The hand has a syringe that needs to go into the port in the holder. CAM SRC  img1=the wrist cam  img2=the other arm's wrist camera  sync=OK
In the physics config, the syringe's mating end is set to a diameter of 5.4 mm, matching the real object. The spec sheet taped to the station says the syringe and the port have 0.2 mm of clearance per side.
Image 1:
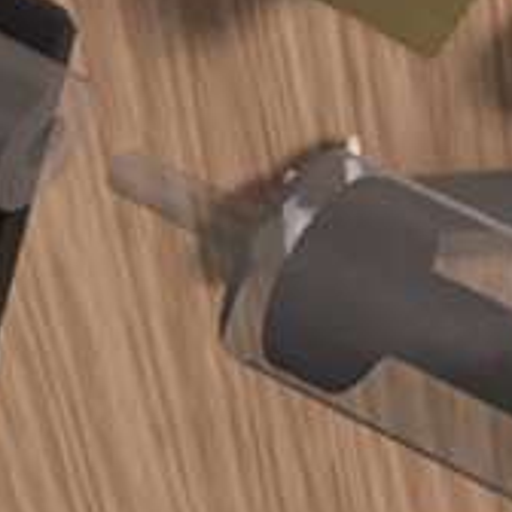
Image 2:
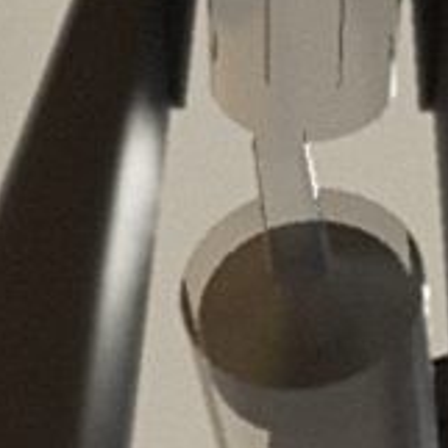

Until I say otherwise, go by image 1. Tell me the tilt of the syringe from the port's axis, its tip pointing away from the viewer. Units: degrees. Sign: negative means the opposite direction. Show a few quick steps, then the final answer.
If it were straight, the syringe would be seen about 69° from end-on
It's seen about 61° from end-on
Its tail end leans 69 - 61 = 8° toward the viewer, so its tip points away from the viewer
Answer: 8

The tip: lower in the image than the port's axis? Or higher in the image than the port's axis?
Higher

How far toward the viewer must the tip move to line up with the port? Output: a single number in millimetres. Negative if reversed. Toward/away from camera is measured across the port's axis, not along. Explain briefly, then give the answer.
Image 1: tip at [120, 169], port at [45, 143]
Image 2: tip at [279, 141], port at [303, 78]
Let g be the gap along the axis, d the offset away from image 1's camera, and s the offset downward in image 1
s ≈ -1.1 mm
In image 1 it looks 6.9 mm out along the axis: 0.92 g + 0.4 d = 6.9
In image 2 it looks -1.9 mm across the axis (right is positive): -0.83 d + 0.56 s = -1.9
Solving: g = 6.8 mm, d = 1.5 mm
Answer: 1.5

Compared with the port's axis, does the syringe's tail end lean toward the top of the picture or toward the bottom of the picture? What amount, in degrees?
1° up
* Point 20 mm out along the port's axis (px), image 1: [230, 239]
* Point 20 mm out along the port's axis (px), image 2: [300, 251]
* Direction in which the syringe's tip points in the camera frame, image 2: [-0.02, -0.70, -0.71]
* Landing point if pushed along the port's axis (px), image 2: [279, 77]
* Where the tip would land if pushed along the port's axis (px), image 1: [57, 137]

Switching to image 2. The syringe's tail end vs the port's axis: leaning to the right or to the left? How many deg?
6° right

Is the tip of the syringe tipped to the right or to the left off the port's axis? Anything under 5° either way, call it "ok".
Left
